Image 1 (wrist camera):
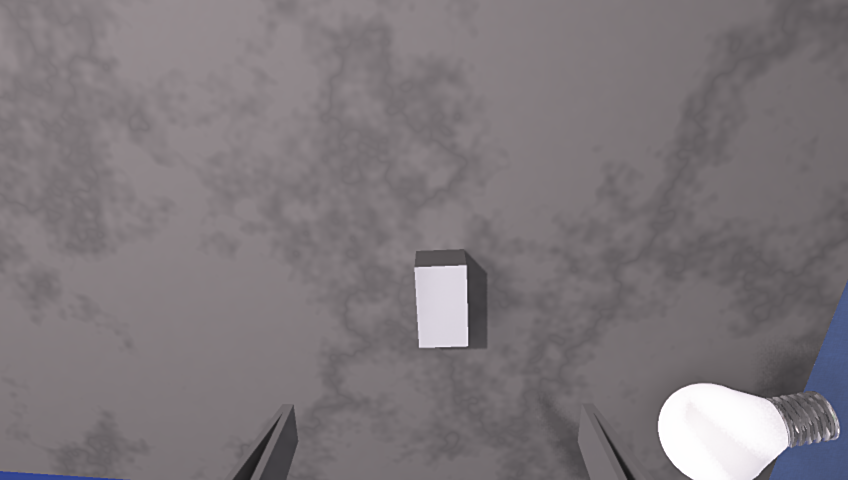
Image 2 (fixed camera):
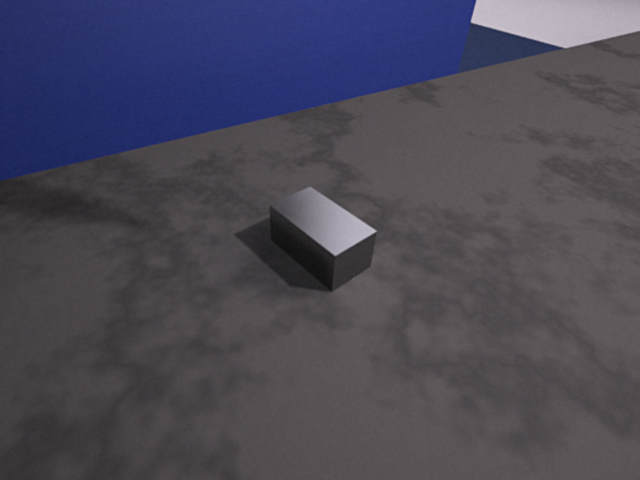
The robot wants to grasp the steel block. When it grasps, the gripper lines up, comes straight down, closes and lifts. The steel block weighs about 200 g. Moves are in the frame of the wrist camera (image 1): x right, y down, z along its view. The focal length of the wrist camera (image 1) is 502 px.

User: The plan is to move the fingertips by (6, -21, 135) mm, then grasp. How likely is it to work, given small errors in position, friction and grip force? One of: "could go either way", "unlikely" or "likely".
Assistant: could go either way

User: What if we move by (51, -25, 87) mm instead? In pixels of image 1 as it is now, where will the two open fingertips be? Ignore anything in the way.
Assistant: (476, 282) and (638, 281)

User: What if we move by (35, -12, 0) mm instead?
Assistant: (448, 369) and (734, 368)
